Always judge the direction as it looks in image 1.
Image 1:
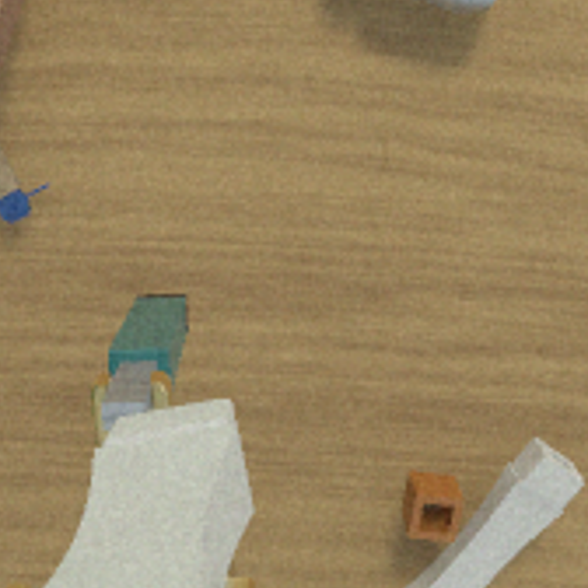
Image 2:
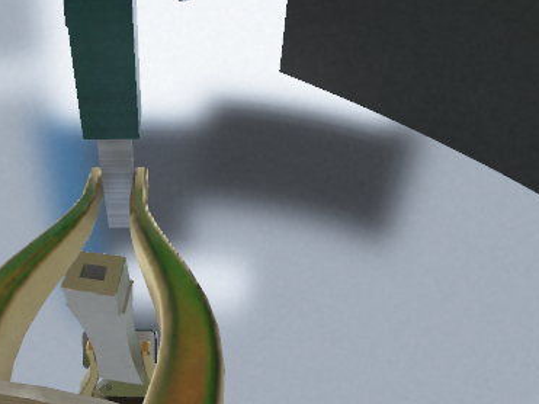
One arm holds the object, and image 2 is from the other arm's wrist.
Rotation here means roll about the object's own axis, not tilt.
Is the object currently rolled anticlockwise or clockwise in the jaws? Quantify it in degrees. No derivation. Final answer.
Anticlockwise, 9 degrees
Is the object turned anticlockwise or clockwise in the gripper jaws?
Anticlockwise
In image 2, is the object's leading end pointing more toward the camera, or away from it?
Toward
